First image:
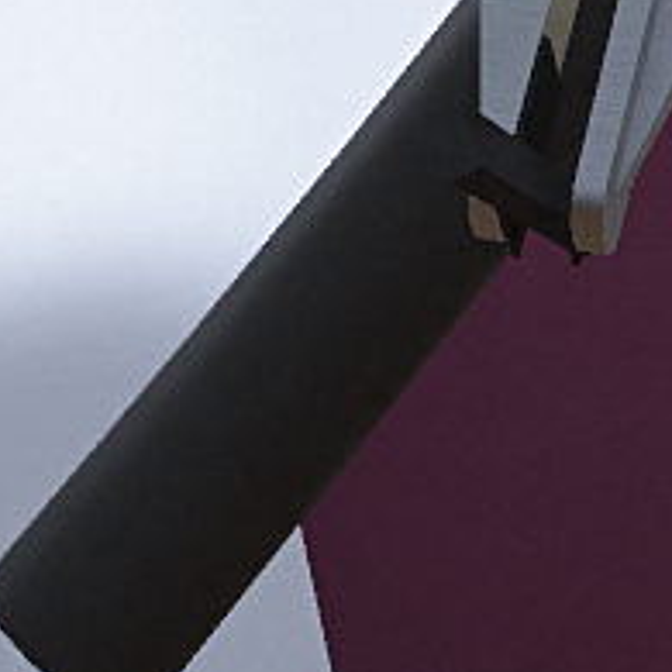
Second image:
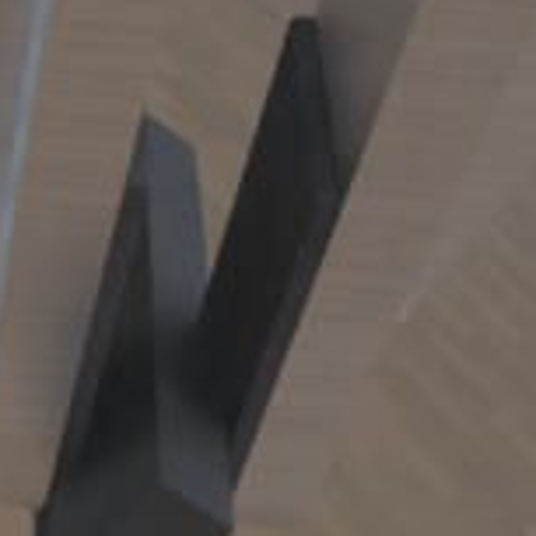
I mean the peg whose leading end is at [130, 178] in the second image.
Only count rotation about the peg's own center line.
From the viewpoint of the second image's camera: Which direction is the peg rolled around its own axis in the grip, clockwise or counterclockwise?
Clockwise
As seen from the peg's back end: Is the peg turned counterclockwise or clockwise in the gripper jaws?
Clockwise
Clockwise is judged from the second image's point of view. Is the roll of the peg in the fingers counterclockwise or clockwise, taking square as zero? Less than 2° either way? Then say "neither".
Clockwise
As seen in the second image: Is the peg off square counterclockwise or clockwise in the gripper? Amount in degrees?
Clockwise, 29.0°
